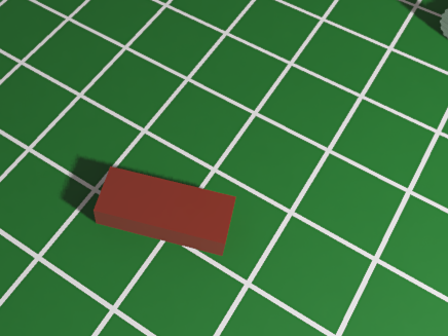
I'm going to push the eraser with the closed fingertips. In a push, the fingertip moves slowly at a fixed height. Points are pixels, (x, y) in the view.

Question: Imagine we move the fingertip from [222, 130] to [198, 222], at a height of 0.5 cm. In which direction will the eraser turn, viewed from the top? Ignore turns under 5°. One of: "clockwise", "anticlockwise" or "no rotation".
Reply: clockwise
